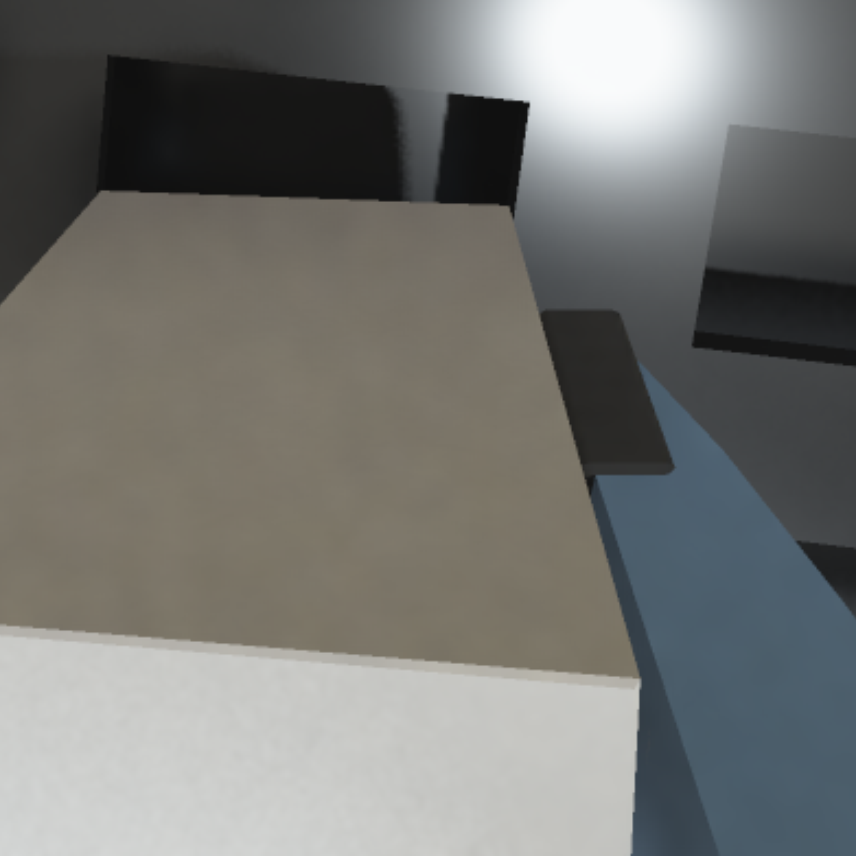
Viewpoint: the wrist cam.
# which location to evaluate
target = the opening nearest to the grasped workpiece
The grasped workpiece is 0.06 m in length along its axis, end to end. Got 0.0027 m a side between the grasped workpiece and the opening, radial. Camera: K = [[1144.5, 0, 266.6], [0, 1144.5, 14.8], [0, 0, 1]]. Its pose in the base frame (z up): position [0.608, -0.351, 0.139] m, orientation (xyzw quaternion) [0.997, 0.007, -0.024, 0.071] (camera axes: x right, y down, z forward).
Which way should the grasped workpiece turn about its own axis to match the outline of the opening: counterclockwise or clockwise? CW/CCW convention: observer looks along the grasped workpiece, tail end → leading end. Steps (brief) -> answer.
Across its leading end, its midline runs from (103, 282) to (505, 301)
Matched to the opening, that would run from (104, 263) to (503, 321)
So it's rolled about 6° counterclockwise
So: Clockwise

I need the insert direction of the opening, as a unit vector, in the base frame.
[0.00, 0.00, -1.00]

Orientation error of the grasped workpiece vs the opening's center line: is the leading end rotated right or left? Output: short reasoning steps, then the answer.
Leading end at (300, 291)
50 mm back along its center line: (208, 675)
If it were straight, that would be at (280, 672)
The difference has a component of 71.4 px left
At about 19.98 px/mm, that's 71.4 / 19.98 = 3.6 mm
Its tail end leans asin(3.6 / 50) = 4° that way, so its leading end points right
So: Right

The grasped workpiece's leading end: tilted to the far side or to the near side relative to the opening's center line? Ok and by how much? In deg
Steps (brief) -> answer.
Leading end at (300, 291)
50 mm back along its center line: (208, 675)
If it were straight, that would be at (280, 672)
The difference has a component of 10.2 px to the far side
At about 18.12 px/mm, that's 10.2 / 18.12 = 0.6 mm
Its tail end leans asin(0.6 / 50) = 1° that way, so its leading end points to the near side
So: Near side, 1 degree

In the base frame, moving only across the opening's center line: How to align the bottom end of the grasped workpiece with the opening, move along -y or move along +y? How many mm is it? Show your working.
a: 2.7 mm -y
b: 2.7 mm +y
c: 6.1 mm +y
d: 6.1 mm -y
Move right ≈ -0.1 mm, along [1.00, -0.04, 0.00]
Move to the far side ≈ -6.1 mm, along [-0.04, -1.00, 0.00]
y: -0.1 × -0.04 + -6.1 × -1.0 = 6.1 mm
So: c

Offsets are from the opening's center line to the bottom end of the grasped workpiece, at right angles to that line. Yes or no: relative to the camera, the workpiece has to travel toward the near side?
Yes

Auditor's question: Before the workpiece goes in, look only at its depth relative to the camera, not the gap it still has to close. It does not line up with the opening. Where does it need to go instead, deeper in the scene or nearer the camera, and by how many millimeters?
Nearer the camera, 6.1 mm
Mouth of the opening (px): (305, 190)
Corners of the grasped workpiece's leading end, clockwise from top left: (101, 189), (508, 204), (502, 395), (106, 373)
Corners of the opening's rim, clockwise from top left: (107, 55), (530, 101), (498, 324), (89, 276)
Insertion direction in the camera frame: [0.05, -0.14, 0.99]
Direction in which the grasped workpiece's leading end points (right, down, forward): [0.12, -0.15, 0.98]
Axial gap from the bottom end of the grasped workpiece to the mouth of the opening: 11.8 mm
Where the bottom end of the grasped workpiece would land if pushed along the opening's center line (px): (302, 248)
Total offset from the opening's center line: 6.1 mm
